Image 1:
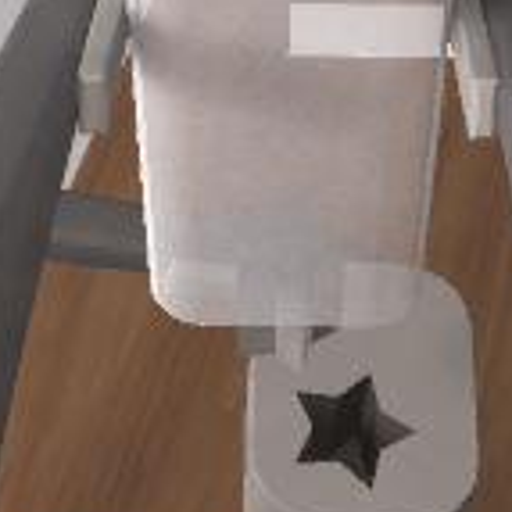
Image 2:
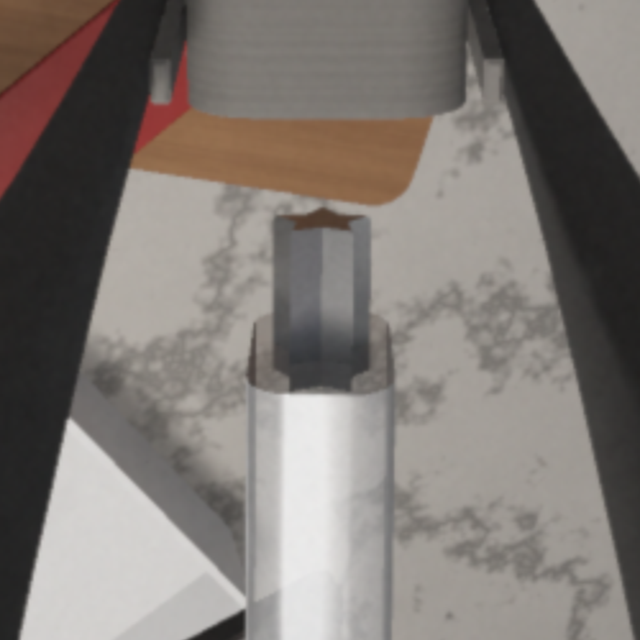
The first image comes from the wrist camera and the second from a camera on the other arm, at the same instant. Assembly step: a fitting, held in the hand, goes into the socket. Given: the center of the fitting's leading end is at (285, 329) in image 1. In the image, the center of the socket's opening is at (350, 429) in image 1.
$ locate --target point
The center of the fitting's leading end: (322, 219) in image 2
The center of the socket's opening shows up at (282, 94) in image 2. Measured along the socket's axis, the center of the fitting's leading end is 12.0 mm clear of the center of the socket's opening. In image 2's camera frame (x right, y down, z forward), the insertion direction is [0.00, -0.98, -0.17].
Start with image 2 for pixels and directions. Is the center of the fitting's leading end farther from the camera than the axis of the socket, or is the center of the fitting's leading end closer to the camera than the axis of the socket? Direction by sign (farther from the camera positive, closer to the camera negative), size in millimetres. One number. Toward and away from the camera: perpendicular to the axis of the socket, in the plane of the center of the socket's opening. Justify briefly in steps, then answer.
Image 2: tip at (322, 219), socket at (282, 94)
Image 1: tip at (285, 329), socket at (350, 429)
Let g be the gap along the axis, d the offset away from image 2's camera, and s the offset to the right in image 2
s ≈ 4.3 mm
In image 2 it looks 13.6 mm out along the axis: 0.97 g - 0.25 d = 13.6
In image 1 it looks -8.3 mm across the axis (right is positive): 0.99 d - 0.17 s = -8.3
Solving: g = 12.1 mm, d = -7.6 mm
Answer: -7.6
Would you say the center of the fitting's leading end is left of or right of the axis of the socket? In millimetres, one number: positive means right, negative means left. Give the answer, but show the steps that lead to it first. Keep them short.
Tip at (322, 219), socket at (282, 94)
Gap along the axis ≈ 12.0 mm
Pushed straight in, it lands at (322, 112)
Its miss has a component of 39.6 px right
Scale that way ≈ 9.12 px/mm
Offset = 39.6 / 9.12 = 4.3 mm
Answer: 4.3
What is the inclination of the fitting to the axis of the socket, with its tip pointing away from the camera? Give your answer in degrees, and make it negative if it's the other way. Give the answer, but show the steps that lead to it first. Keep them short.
Tip at (322, 219)
30 mm back along its center line: (320, 483)
If it were straight, that would be at (322, 475)
The difference has a component of 8.7 px closer to the camera
At about 4.61 px/mm, that's 8.7 / 4.61 = 1.9 mm
Its rear end leans asin(1.9 / 30) = 4° that way, so its tip points farther from the camera
Answer: 4
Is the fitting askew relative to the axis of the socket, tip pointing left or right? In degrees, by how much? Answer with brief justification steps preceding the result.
Tip at (322, 219)
30 mm back along its center line: (320, 483)
If it were straight, that would be at (322, 475)
The difference has a component of 2.7 px left
At about 8.97 px/mm, that's 2.7 / 8.97 = 0.3 mm
Its rear end leans asin(0.3 / 30) = 1° that way, so its tip points right
Answer: 1° right
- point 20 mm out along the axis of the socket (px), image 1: (369, 332)
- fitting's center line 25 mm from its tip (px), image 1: (287, 193)
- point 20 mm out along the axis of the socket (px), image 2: (283, 263)
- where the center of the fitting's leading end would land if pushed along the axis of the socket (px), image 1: (277, 387)
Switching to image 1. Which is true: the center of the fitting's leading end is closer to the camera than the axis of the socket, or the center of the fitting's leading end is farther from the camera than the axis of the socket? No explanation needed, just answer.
farther
